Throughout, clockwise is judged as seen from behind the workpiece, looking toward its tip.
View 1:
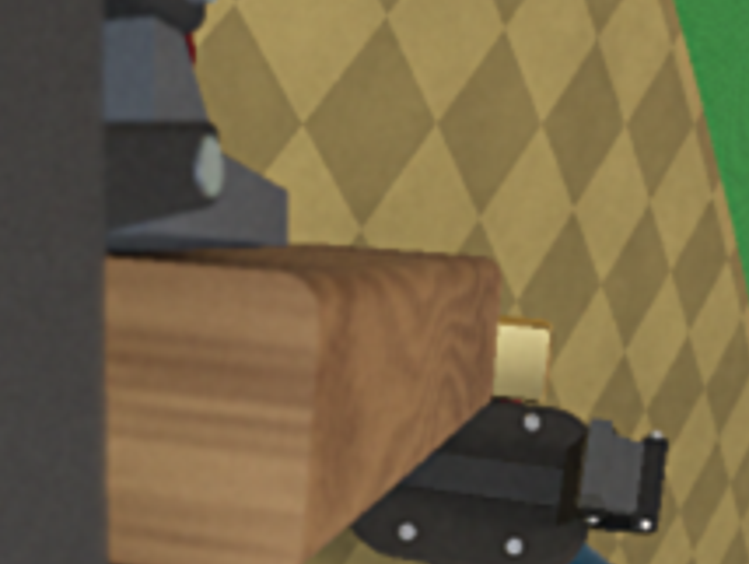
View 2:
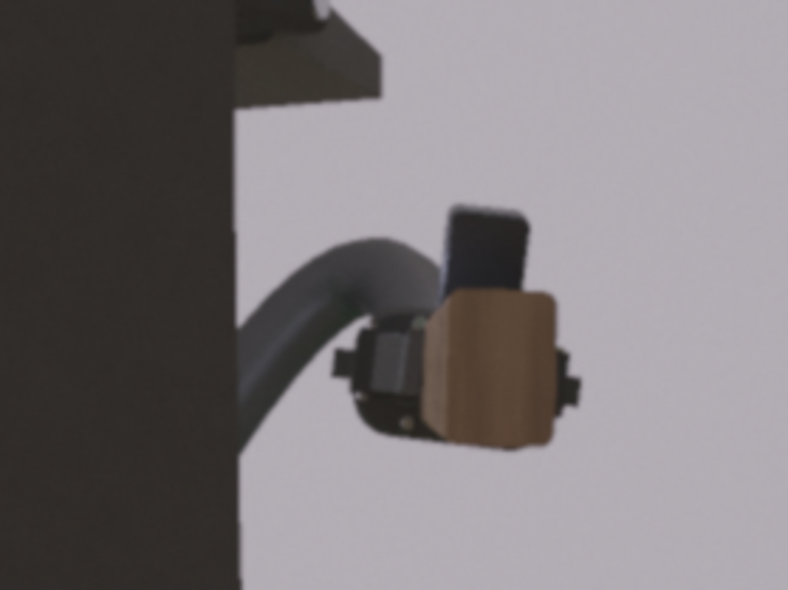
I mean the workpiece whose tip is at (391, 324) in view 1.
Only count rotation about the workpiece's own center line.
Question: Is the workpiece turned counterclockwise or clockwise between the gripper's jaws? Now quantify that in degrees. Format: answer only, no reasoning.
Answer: Clockwise, 6°

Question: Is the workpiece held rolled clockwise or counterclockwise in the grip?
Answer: Clockwise

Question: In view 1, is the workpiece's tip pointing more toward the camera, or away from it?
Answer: Away
